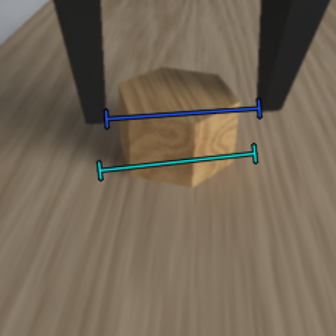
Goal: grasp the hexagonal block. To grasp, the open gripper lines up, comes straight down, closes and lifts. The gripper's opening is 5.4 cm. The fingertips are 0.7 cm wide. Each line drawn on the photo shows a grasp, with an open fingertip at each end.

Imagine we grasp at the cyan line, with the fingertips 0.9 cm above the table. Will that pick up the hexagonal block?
No.
